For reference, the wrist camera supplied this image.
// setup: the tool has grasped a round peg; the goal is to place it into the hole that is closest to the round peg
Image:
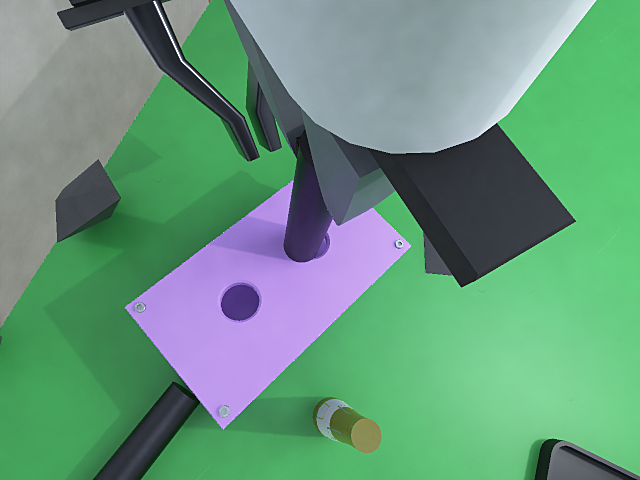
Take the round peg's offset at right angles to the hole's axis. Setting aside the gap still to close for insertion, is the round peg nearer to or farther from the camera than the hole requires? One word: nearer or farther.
nearer

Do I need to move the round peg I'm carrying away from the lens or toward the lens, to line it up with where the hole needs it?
I need to move it away from the lens.

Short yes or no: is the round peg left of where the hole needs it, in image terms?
Yes

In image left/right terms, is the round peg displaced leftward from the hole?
Yes
